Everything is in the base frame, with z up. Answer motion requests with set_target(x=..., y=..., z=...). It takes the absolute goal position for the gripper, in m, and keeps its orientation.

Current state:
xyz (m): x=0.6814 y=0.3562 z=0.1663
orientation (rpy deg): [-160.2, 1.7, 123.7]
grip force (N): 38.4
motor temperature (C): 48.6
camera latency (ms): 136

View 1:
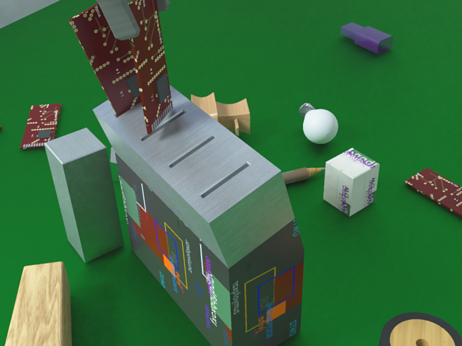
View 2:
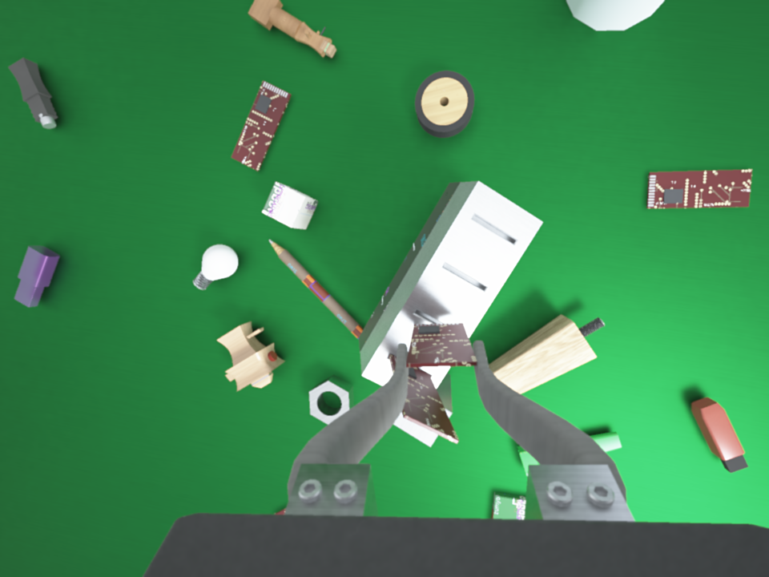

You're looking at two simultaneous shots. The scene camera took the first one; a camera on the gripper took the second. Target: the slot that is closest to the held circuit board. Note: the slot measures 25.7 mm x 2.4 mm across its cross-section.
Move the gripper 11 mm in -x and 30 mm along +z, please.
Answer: set_target(x=0.6704, y=0.3562, z=0.1963)
